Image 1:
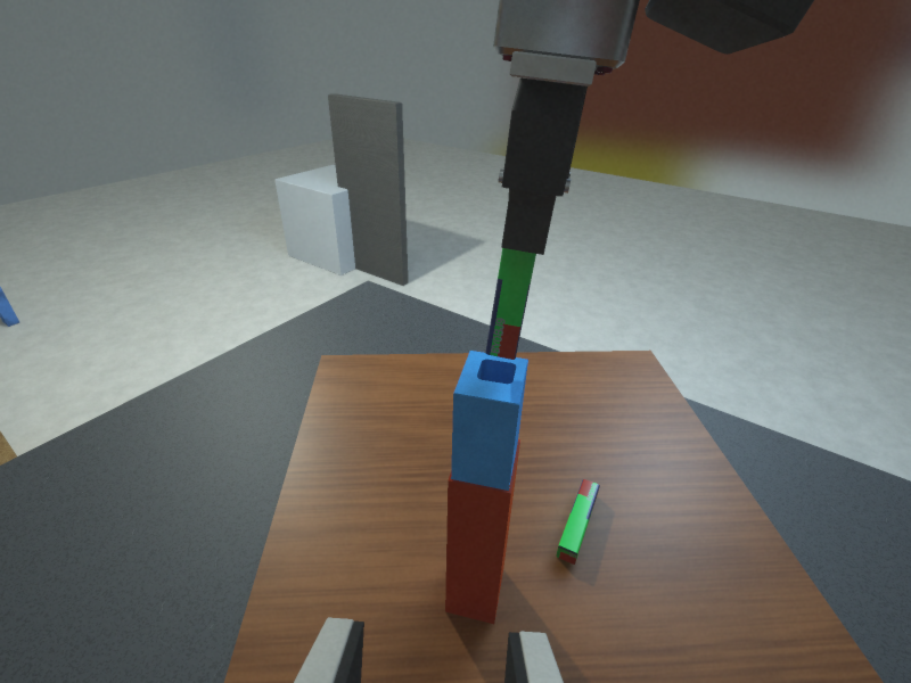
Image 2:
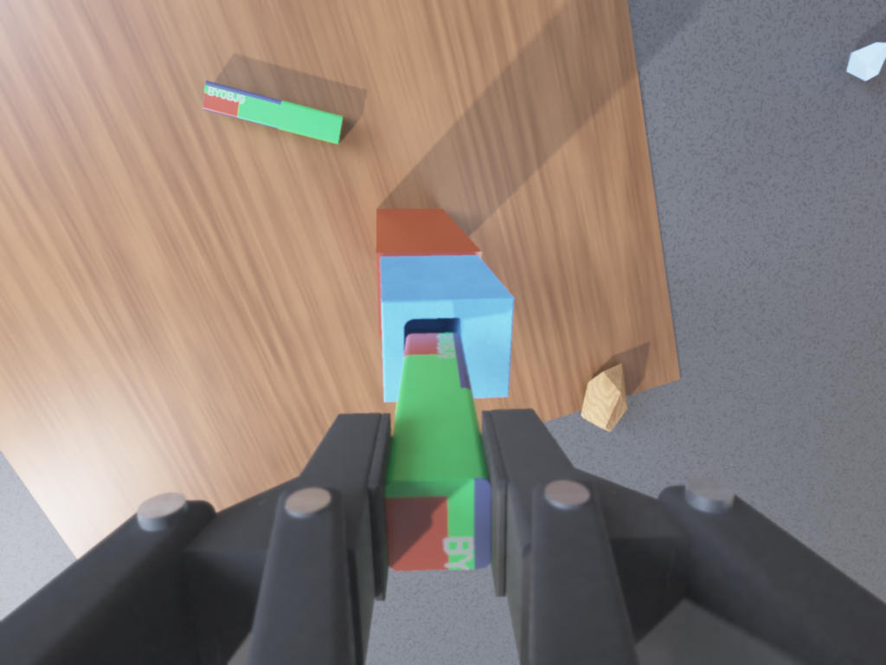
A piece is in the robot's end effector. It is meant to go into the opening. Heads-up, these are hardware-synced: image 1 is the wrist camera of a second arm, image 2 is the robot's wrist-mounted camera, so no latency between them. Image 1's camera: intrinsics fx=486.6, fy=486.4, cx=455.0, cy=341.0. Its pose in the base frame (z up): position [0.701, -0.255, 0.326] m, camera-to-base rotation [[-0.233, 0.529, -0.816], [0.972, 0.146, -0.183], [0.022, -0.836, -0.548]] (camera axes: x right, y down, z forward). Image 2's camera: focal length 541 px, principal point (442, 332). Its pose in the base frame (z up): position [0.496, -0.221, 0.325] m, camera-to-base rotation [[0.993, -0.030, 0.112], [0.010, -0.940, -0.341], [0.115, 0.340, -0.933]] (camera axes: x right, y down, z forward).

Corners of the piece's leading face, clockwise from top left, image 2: (406, 333), (462, 332), (462, 384), (408, 386)
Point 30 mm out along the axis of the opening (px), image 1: (501, 317)
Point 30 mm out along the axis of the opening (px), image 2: (448, 396)
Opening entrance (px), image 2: (435, 347)
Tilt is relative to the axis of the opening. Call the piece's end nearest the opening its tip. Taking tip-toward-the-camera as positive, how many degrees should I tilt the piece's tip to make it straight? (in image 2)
5 degrees
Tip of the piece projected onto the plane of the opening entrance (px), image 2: (430, 343)
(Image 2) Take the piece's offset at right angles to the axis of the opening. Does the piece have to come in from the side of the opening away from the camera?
No
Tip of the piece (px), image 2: (434, 359)
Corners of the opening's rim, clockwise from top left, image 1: (482, 358), (517, 363), (512, 384), (475, 378)
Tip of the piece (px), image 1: (501, 350)
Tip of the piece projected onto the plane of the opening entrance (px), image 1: (500, 370)
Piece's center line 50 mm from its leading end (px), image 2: (437, 456)
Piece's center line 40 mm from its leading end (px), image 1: (516, 270)
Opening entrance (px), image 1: (496, 371)
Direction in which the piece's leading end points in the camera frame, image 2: [-0.02, -0.28, 0.96]
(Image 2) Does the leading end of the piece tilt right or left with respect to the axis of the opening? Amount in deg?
Right, 4°
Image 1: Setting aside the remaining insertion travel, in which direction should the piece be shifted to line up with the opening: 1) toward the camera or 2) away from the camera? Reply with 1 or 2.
1
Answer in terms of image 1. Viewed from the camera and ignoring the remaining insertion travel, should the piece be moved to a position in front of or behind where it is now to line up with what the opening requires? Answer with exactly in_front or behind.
in_front
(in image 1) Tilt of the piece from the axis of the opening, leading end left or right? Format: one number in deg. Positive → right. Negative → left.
-4
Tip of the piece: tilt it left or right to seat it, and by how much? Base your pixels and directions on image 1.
Right by 4°
